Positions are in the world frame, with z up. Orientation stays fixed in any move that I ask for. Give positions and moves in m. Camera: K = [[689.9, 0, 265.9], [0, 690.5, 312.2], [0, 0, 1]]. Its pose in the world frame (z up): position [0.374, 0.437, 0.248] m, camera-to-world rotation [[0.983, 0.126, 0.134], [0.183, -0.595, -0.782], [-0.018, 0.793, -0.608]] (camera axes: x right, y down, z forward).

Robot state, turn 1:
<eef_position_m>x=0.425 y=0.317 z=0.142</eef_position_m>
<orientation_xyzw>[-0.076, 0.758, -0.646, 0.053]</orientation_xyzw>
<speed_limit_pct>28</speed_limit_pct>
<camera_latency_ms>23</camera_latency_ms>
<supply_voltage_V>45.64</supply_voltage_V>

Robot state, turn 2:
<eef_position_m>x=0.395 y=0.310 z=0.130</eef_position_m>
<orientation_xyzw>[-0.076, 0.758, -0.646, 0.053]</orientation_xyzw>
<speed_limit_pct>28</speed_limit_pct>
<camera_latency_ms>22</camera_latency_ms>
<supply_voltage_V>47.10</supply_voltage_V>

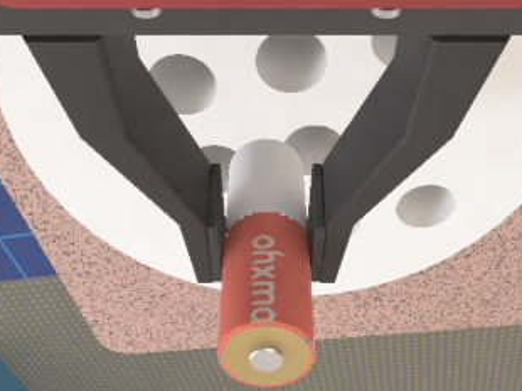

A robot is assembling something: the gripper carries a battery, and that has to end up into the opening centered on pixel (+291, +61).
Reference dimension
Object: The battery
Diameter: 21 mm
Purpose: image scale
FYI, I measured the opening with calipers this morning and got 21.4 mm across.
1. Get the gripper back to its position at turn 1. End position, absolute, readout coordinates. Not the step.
x=0.425 y=0.317 z=0.142

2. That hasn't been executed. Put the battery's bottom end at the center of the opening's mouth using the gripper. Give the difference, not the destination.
x=0.004 y=0.014 z=-0.033
